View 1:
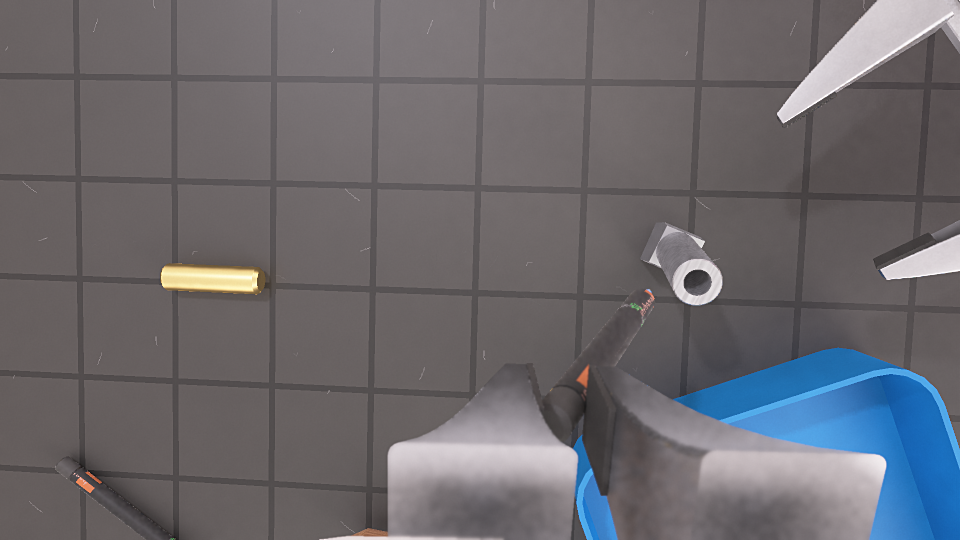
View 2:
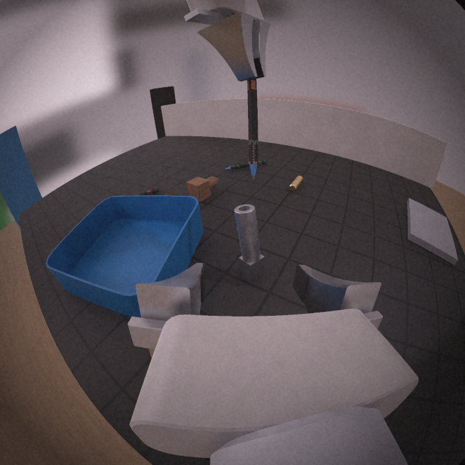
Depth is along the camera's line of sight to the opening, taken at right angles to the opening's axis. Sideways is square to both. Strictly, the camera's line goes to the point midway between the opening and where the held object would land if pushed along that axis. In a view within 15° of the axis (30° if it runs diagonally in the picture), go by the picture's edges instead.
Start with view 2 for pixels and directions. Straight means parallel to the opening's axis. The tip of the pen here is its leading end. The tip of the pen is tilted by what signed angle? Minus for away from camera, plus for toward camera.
+14°
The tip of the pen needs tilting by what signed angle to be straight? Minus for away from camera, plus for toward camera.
-14°
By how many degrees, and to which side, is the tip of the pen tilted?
9° to the left
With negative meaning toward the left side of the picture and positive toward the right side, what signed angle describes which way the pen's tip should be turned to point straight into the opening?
+9°
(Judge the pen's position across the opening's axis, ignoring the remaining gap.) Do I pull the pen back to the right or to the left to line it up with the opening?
left
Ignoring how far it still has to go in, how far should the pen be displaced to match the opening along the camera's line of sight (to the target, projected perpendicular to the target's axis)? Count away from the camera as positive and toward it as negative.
-16 mm
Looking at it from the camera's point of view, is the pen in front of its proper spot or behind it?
behind
